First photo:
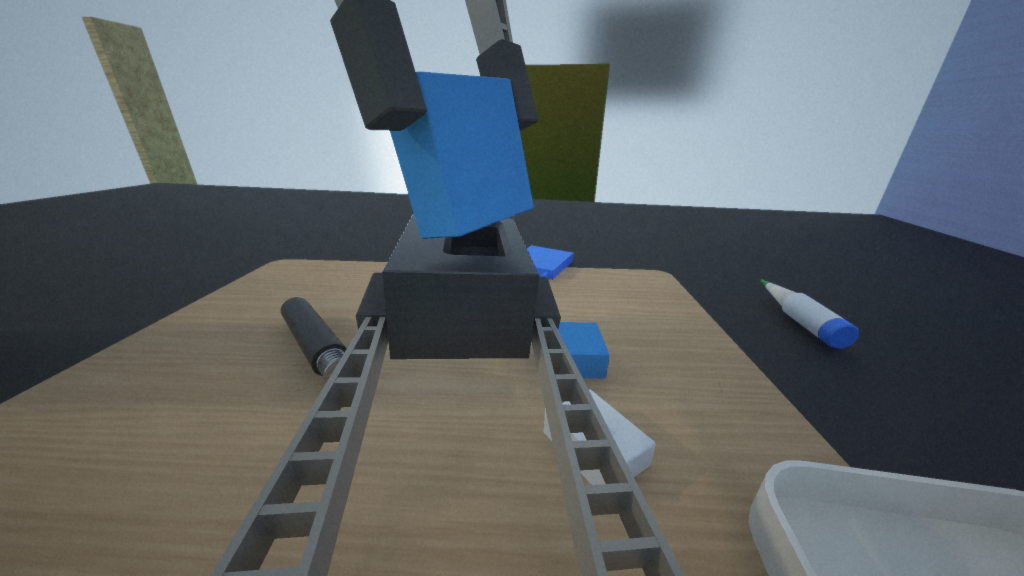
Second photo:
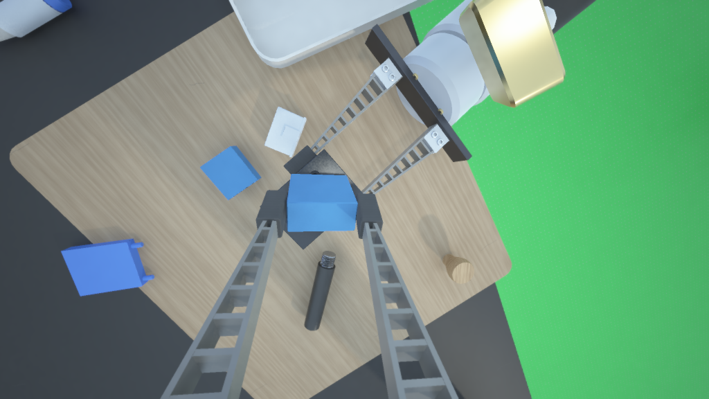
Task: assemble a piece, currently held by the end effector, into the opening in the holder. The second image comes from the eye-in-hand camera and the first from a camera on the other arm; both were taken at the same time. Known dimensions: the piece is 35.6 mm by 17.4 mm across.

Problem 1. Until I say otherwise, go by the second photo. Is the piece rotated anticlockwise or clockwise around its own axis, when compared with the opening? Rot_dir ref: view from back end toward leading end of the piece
clockwise
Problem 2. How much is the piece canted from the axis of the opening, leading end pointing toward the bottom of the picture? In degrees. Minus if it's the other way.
-17
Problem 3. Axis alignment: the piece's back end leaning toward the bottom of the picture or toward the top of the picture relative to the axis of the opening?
down
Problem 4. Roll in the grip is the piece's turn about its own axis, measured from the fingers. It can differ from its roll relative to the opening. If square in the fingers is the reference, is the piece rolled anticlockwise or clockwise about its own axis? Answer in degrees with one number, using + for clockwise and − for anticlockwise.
1
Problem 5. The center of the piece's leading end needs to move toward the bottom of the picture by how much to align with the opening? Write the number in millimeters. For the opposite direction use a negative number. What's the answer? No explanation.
9.9
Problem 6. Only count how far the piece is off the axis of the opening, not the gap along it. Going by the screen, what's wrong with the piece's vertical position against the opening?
It's high
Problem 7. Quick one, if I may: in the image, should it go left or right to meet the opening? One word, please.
left
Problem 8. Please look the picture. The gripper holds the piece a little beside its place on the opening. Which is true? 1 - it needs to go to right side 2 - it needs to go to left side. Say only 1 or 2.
2
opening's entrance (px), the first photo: [476, 235]
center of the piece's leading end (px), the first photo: [481, 222]
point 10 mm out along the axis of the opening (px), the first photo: [478, 207]
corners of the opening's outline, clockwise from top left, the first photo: [453, 220], [498, 222], [507, 254], [449, 252]
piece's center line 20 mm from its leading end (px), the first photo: [465, 156]
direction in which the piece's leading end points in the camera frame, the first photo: [0.20, 0.93, 0.32]
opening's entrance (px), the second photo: [304, 199]
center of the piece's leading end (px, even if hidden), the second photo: [319, 186]
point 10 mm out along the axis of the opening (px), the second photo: [303, 202]
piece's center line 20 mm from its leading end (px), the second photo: [320, 200]
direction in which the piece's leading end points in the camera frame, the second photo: [-0.17, -0.45, 0.88]
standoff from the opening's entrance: 8.8 mm
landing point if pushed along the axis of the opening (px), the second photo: [319, 185]
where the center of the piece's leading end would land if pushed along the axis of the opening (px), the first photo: [480, 249]
